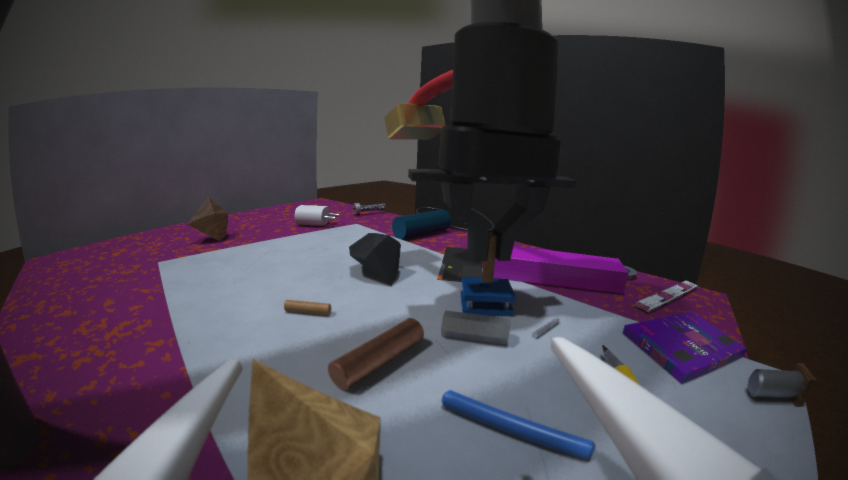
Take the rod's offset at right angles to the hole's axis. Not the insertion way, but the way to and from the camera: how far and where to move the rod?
9.3 mm farther from the camera

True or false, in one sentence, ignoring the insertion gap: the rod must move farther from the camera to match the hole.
True, it must move farther from the camera.

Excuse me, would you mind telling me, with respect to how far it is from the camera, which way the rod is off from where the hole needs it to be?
Too near the camera

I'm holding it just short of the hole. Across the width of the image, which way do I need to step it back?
To the left.

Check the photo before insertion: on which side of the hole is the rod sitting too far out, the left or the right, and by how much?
The right, 1.7 mm

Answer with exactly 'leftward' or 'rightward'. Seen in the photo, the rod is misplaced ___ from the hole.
rightward
